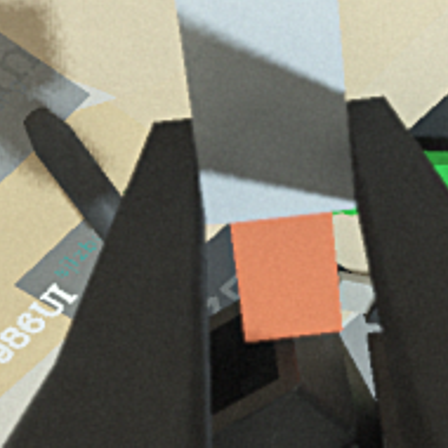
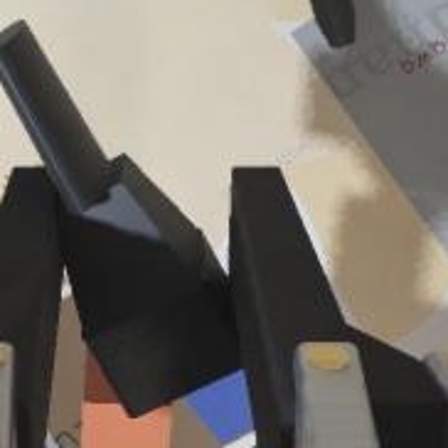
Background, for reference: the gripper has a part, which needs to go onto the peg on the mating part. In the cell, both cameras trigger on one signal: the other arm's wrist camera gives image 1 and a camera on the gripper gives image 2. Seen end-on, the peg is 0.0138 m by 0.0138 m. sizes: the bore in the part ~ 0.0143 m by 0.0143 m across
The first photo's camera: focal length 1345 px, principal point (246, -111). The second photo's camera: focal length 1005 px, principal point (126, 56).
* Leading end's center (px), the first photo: (233, 359)
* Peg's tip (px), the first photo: (290, 301)
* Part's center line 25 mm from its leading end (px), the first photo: (330, 437)
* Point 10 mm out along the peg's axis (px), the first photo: (296, 353)
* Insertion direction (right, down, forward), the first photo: [-0.10, -0.90, -0.42]
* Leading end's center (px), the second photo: (188, 358)
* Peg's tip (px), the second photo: (127, 375)
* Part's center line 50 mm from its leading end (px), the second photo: (31, 81)
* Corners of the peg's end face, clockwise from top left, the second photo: (86, 347), (168, 350), (172, 406), (83, 402)
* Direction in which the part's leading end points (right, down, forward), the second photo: [0.47, 0.86, 0.18]
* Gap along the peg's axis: 6.4 mm
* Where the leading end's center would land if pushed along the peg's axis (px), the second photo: (185, 392)
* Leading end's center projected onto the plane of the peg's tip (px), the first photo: (229, 326)

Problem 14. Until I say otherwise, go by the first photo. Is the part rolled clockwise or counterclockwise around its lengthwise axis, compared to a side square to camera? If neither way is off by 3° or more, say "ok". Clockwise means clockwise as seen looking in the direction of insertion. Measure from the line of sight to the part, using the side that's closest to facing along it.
Counterclockwise

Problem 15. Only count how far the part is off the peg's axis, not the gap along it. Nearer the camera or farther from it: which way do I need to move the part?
Farther from it.

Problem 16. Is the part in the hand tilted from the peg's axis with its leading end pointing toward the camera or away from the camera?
Toward

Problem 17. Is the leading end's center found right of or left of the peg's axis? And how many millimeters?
Left, 9.2 mm

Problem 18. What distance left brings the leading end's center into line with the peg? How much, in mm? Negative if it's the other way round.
-9.2

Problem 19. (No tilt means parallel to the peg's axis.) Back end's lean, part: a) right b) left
a

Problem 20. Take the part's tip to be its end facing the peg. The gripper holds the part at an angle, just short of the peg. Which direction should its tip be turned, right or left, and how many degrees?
Right, 31.2 degrees

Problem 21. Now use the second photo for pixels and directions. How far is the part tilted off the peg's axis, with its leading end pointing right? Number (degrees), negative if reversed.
+31.5

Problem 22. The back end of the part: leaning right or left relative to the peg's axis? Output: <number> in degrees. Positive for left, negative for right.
+31.5

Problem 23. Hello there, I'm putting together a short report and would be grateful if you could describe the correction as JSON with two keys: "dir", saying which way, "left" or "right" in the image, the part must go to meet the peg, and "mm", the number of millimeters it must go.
{"dir": "left", "mm": 9.4}

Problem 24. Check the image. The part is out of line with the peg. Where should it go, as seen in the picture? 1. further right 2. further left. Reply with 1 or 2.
2
